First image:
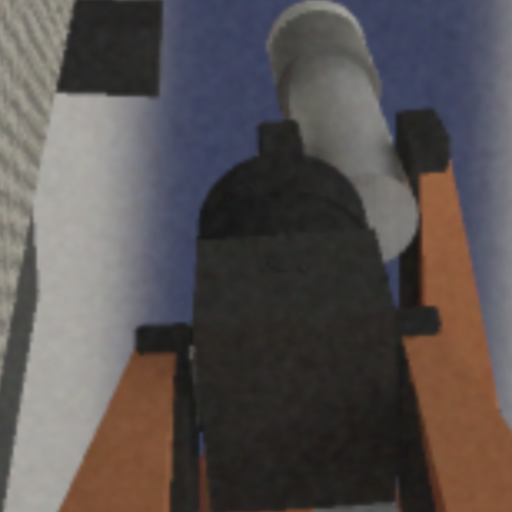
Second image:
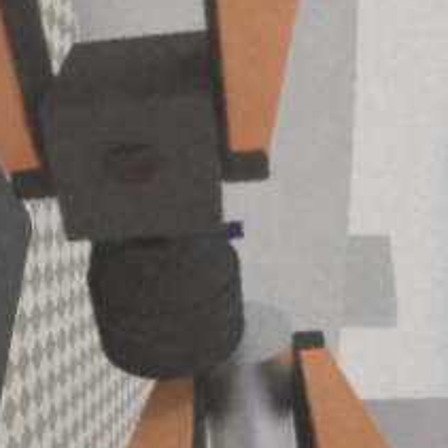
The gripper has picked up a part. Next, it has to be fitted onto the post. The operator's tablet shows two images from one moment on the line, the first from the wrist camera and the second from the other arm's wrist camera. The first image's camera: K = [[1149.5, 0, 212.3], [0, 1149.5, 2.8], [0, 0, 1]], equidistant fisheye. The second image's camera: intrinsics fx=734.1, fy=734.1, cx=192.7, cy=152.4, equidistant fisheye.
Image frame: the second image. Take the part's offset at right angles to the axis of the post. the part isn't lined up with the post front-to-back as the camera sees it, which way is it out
back, away from the camera
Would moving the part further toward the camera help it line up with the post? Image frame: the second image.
Yes
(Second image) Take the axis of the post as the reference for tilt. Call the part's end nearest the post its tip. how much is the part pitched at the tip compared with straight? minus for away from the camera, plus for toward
+1.9°
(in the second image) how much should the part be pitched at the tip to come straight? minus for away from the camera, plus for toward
-1.9°
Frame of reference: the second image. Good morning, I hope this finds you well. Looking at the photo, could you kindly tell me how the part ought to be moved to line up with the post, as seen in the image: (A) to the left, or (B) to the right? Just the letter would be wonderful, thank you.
B
